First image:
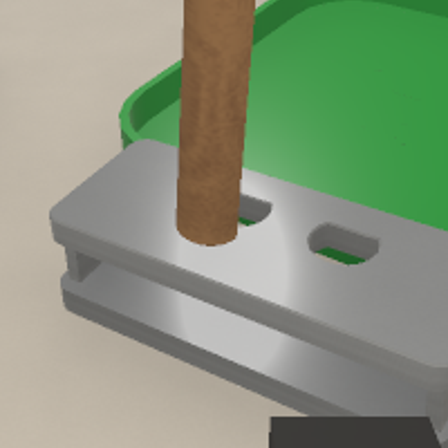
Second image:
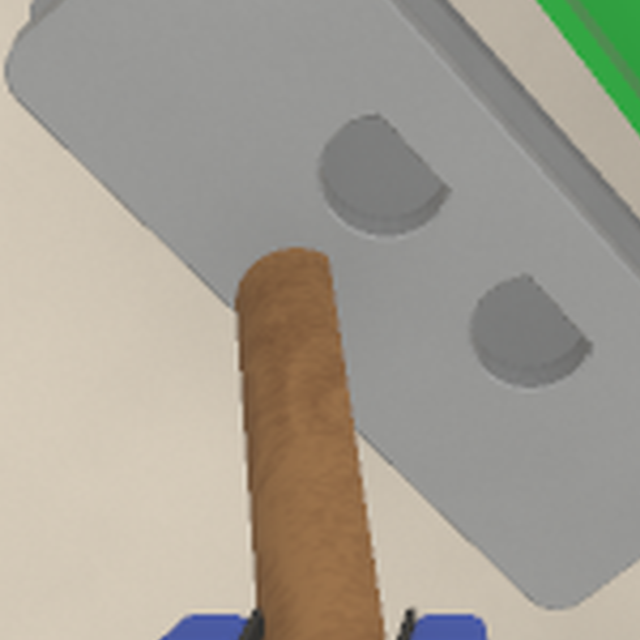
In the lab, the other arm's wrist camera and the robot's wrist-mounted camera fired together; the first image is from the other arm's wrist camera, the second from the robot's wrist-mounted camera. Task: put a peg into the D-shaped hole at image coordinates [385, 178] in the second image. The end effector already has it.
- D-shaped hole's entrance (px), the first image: x=237, y=206
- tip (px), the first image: x=209, y=227
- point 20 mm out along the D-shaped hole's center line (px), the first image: x=234, y=121
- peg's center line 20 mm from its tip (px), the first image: x=214, y=137
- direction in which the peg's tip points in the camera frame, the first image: [-0.02, 0.83, 0.56]
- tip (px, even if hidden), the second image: x=297, y=300
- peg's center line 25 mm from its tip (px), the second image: x=311, y=421
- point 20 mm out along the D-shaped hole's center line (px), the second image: x=384, y=256
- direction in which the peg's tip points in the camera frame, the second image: [-0.21, -0.55, 0.81]
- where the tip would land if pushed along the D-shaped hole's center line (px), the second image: x=298, y=280
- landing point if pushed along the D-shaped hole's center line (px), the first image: x=210, y=248

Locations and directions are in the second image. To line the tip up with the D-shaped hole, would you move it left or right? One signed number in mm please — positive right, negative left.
8.4

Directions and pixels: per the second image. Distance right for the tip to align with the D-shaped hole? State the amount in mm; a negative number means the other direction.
8.4

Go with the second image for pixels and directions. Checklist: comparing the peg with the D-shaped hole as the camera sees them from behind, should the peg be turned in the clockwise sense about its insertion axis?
No

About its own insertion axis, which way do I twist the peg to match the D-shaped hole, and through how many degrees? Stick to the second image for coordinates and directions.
Counterclockwise, through 38.1 degrees.

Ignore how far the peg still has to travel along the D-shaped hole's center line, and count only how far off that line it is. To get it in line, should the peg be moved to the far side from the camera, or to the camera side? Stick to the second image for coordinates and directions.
To the camera side, 12.0 mm.

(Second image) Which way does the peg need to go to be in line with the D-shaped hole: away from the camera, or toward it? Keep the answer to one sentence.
It needs to go toward the camera.

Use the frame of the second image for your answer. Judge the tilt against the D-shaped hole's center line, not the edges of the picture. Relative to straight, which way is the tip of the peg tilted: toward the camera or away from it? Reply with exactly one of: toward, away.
toward

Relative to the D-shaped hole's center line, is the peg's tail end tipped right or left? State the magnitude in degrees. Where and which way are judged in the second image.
5.0 deg right

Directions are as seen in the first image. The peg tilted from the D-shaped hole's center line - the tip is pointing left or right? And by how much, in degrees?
5.4 deg left
